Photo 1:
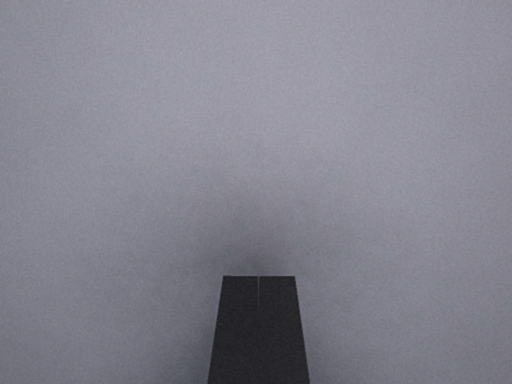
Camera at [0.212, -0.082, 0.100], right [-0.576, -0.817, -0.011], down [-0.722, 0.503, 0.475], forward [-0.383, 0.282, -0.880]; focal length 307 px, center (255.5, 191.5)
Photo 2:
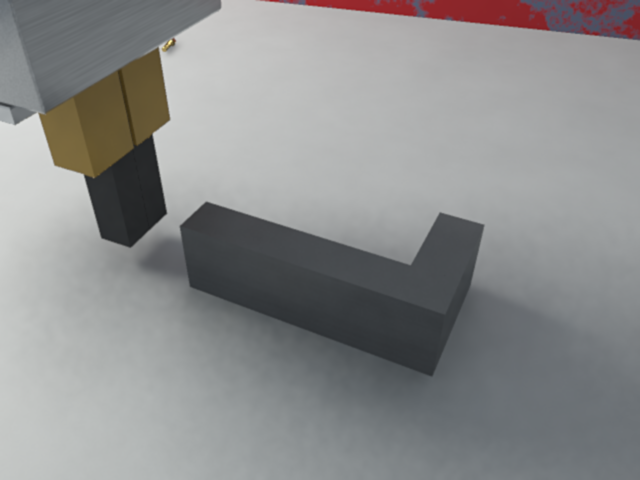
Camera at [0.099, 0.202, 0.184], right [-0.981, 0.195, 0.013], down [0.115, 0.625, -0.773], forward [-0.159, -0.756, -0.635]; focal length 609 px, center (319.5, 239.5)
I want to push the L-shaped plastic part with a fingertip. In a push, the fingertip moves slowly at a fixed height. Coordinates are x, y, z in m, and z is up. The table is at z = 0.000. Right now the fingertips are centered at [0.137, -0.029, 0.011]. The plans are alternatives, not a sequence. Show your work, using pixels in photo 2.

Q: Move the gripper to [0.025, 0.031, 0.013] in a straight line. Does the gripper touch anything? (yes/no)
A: Path of the gripper's tip: [135, 227] to [410, 281]
Height above the table: 0.011 m to 0.013 m
After 0.030 m, a finger hits the L-shaped plastic part at [185, 220].
Answer: yes

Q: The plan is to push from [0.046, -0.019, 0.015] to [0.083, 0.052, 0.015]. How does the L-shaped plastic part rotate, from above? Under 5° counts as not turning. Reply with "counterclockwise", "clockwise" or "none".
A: Center of mass: [346, 281]
Path: [335, 210] to [276, 335]
Looking along the push, its line passes 0.017 m right of the center of mass.
Pushing on the right turns it counterclockwise.
Answer: counterclockwise

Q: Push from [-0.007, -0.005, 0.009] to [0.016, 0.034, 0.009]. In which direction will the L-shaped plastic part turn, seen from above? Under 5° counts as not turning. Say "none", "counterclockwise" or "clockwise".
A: Center of mass: [346, 281]
Path: [453, 226] to [432, 289]
Looking along the push, its line passes 0.033 m left of the center of mass.
Pushing on the left turns it clockwise.
Answer: clockwise

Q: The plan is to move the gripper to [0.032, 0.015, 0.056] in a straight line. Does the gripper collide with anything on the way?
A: Path of the gripper's tip: [135, 227] to [392, 173]
Height above the table: 0.011 m to 0.056 m
After 0.033 m, a finger hits the L-shaped plastic part at [190, 217].
Answer: Yes

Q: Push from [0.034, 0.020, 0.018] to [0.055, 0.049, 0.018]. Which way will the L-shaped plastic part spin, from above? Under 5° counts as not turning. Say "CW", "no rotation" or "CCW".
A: Center of mass: [346, 281]
Path: [384, 256] to [349, 313]
Looking along the push, its line passes 0.009 m left of the center of mass.
Pushing on the left turns it clockwise.
Answer: CW
